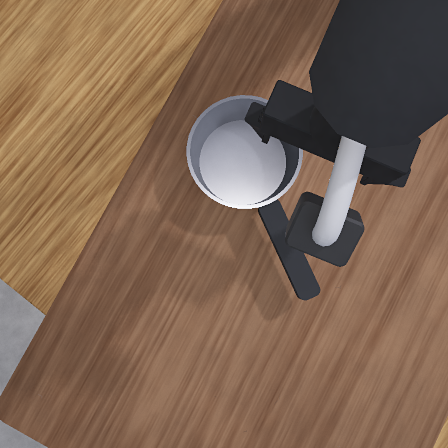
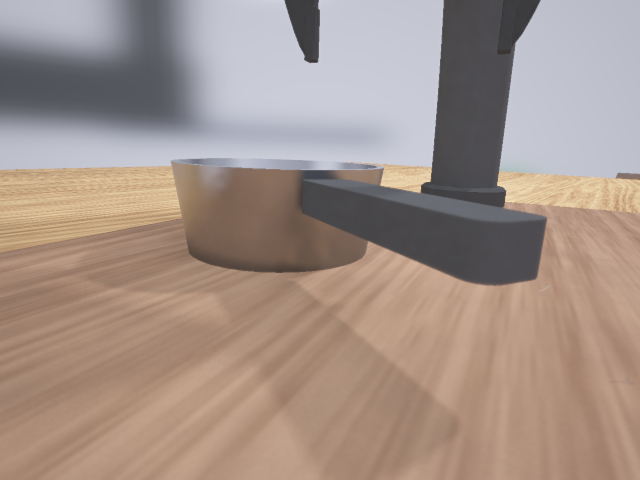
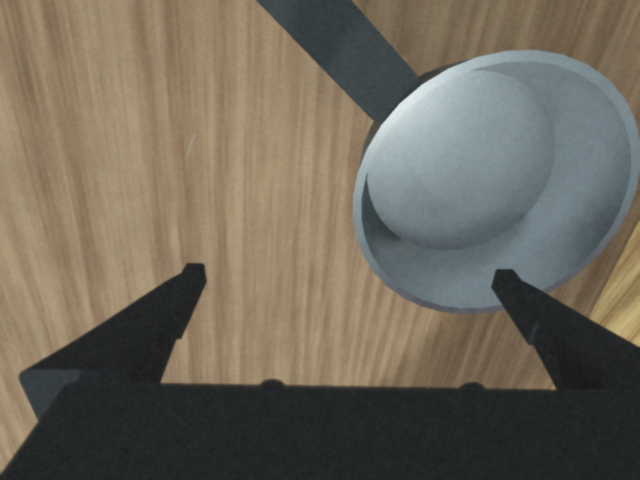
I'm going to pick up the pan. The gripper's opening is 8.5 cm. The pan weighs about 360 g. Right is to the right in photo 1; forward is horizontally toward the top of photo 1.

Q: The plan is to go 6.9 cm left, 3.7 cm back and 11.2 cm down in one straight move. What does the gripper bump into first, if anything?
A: The pan
